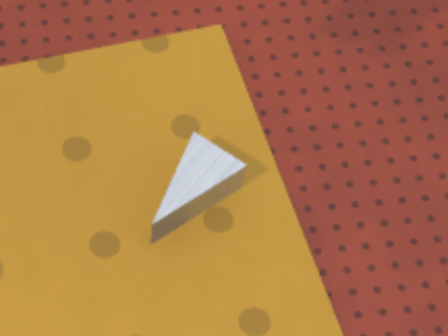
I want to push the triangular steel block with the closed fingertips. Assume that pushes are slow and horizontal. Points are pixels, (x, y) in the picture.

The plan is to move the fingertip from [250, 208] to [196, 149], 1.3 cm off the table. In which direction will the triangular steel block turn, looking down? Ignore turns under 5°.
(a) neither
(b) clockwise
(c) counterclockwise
c
